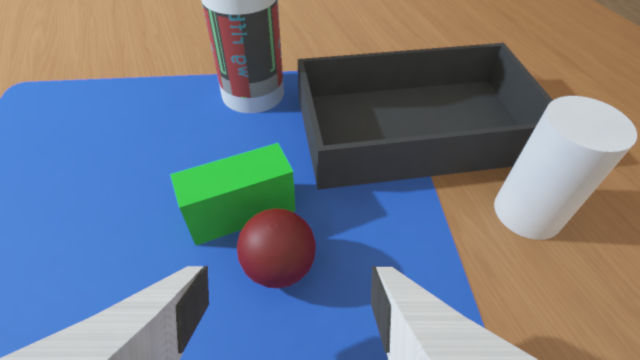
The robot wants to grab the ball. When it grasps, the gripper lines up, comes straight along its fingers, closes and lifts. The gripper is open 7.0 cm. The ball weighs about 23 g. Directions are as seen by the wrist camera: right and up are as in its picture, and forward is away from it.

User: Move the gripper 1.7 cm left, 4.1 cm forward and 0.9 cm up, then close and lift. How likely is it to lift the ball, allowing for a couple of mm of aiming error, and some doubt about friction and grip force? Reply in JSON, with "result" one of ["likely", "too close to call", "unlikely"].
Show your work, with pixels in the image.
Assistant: Open fingertips: [199, 247] and [330, 247]
Their height above the table: 2.3 cm
Way in: clear.
The fingers overlap it by 1.9 cm from their tips.
Width at the pads: 4.0 cm
Once gripped, the pads press on it about 10° from head-on.
Weight: about 23 g
Center of mass: [276, 247]
The pads can hold that.
Answer: {"result": "likely"}

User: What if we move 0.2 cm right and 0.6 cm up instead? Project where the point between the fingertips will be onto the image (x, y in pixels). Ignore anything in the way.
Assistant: [293, 271]

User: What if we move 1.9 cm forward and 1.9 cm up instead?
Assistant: [293, 235]
